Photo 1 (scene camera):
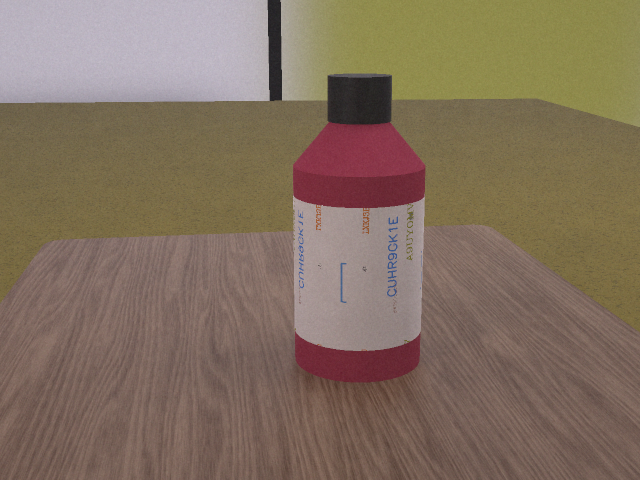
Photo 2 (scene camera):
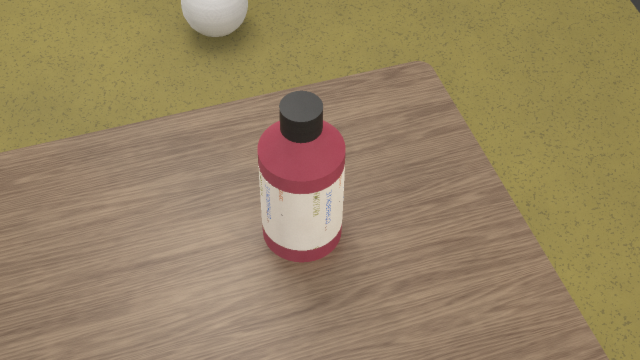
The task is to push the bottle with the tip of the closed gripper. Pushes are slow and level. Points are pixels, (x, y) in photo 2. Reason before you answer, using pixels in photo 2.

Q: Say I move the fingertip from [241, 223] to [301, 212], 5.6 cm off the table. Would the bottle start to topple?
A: Center of mass: [301, 183]
The push is 5.6 cm up, and the edge of the base is 2.9 cm past the center of mass.
Tipping takes table friction over about 0.5, and most tables have less.
Answer: No.
